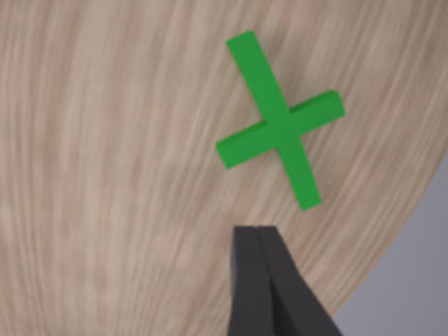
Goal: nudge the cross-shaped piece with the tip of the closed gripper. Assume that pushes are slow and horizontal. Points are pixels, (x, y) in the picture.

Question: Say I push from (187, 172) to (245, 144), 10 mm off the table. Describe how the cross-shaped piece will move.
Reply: It slides along with almost no turn.
